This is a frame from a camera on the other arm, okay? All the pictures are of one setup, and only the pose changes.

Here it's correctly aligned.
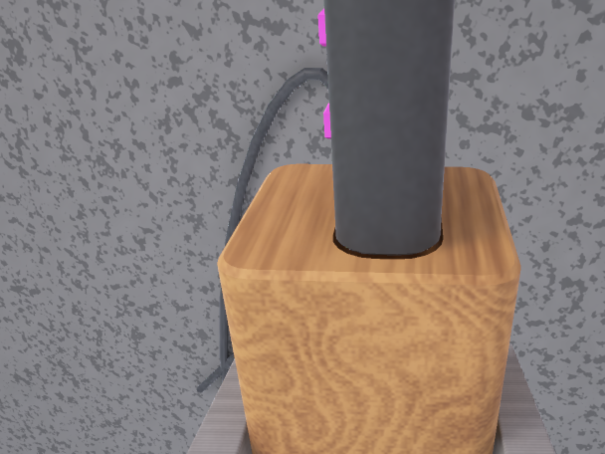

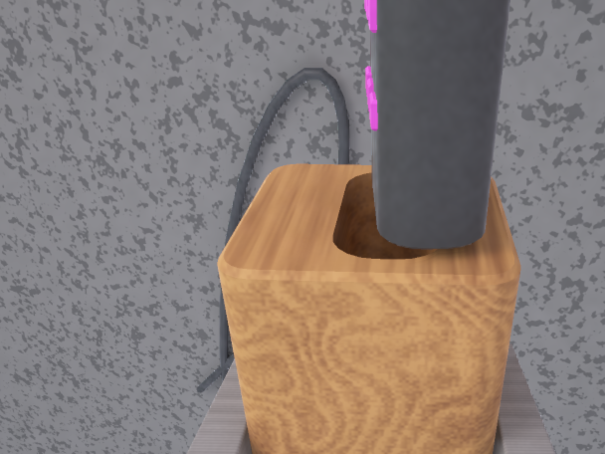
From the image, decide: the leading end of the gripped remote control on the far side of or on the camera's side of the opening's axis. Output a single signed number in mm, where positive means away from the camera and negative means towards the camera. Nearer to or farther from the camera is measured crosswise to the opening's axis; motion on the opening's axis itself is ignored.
-1.6
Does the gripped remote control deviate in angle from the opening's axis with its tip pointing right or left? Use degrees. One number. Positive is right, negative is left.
0
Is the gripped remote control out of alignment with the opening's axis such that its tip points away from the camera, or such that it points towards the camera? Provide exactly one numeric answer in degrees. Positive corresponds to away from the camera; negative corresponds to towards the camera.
0
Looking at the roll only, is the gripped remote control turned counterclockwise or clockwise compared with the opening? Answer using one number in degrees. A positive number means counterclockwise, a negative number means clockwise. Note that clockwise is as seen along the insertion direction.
6
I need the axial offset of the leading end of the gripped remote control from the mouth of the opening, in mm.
2.1 mm

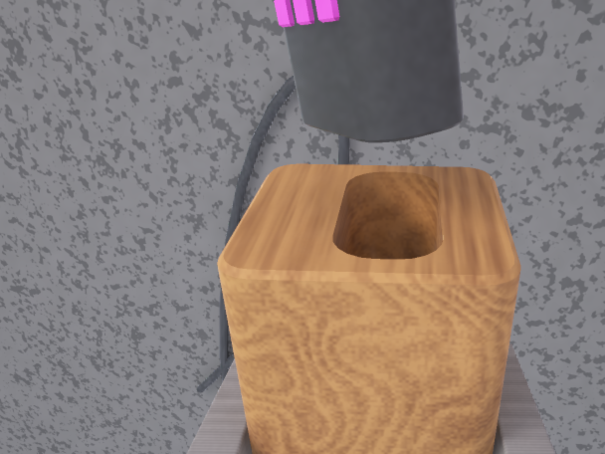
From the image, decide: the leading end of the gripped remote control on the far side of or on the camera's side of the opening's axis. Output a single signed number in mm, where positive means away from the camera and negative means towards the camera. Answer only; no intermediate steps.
0.4
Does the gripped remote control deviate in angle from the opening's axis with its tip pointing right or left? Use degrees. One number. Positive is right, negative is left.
8
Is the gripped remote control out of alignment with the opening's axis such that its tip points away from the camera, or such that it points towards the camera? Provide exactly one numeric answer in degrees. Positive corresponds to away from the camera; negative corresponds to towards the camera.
-6
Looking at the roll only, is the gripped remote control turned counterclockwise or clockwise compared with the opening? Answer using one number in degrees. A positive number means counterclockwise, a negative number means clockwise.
31
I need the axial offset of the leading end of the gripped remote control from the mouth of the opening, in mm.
14.5 mm

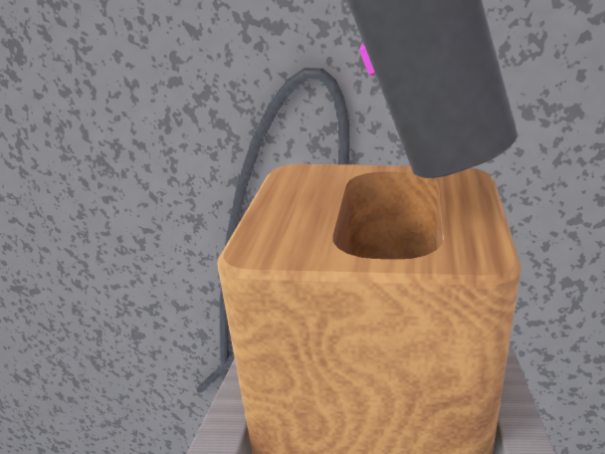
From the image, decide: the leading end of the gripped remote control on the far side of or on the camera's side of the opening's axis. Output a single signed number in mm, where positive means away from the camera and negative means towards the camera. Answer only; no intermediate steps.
3.5
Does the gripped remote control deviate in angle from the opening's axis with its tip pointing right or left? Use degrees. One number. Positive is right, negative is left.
22
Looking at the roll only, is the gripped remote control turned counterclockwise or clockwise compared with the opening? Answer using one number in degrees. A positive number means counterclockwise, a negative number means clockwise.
0
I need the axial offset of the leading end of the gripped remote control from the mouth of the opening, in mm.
12.1 mm
